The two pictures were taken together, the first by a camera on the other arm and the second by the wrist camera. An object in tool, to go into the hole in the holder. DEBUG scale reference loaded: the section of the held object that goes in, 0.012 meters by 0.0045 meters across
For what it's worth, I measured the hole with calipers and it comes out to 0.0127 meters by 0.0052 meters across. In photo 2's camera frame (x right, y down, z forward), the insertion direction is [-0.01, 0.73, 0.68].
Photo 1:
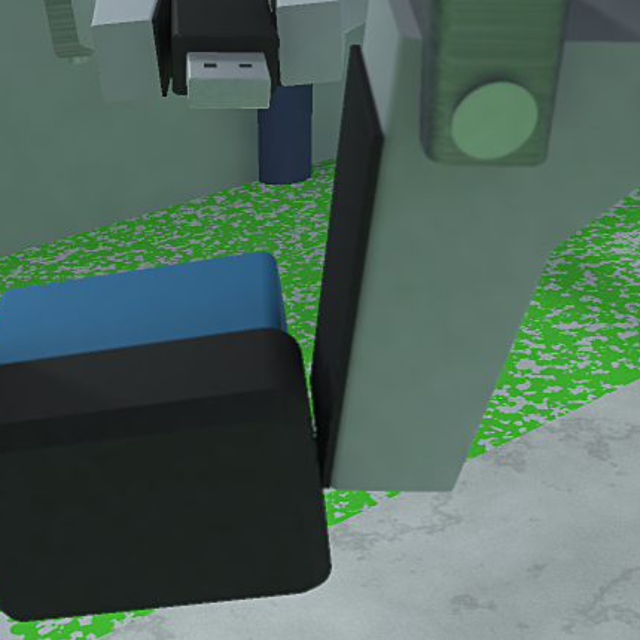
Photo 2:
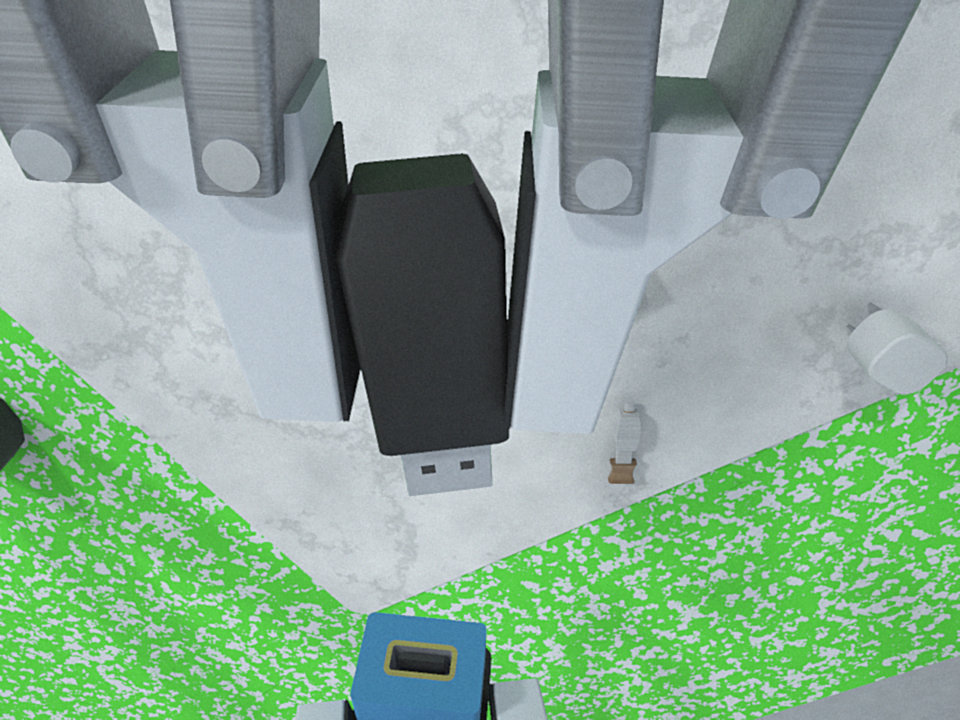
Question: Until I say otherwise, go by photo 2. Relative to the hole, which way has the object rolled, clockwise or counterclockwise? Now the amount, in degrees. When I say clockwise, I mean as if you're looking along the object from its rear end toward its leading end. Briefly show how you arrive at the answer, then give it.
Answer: Across its leading end, its midline runs from [408, 484] to [491, 475]
Matched to the hole, that would run from [408, 477] to [491, 482]
So it's rolled about 12° counterclockwise
So: Counterclockwise, 12 degrees
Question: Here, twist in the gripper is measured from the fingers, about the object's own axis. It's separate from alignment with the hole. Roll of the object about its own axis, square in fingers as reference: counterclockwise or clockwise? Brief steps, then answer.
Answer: Across its leading end, its midline runs from [408, 484] to [491, 475]
Square in the fingers, that would run from [408, 480] to [491, 479]
So it's rolled about 8° counterclockwise
So: Counterclockwise
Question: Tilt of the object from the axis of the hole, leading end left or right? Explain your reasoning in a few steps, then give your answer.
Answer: Leading end at [449, 479]
30 mm back along its center line: [430, 317]
If it were straight, that would be at [445, 318]
The difference has a component of 15.1 px left
At about 8.83 px/mm, that's 15.1 / 8.83 = 1.7 mm
Its rear end leans asin(1.7 / 30) = 3° that way, so its leading end points right
So: Right
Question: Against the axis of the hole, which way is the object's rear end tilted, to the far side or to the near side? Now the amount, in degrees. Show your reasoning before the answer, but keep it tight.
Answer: Leading end at [449, 479]
30 mm back along its center line: [430, 317]
If it were straight, that would be at [445, 318]
The difference has a component of 2.6 px to the far side
At about 5.61 px/mm, that's 2.6 / 5.61 = 0.5 mm
Its rear end leans asin(0.5 / 30) = 1° that way, so its leading end points to the near side
So: Far side, 1 degree
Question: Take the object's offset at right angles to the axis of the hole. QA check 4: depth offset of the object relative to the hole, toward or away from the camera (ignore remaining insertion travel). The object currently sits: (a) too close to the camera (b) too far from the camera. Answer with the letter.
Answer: a
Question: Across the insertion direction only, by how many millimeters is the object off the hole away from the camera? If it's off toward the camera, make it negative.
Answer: -1.9 mm
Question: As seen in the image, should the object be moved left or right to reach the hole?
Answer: Left
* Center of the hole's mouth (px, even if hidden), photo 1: [154, 352]
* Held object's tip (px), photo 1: [229, 93]
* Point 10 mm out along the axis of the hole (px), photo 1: [160, 297]
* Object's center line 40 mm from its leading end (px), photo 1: [217, 14]
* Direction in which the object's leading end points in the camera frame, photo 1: [0.03, 0.59, -0.81]
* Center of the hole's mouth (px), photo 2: [420, 660]
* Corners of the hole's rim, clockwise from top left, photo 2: [393, 644], [452, 650], [449, 676], [388, 669]
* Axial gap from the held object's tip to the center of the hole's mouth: 63.4 mm
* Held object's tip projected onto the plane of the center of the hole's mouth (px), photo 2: [454, 665]
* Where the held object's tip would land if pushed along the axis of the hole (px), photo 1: [226, 338]
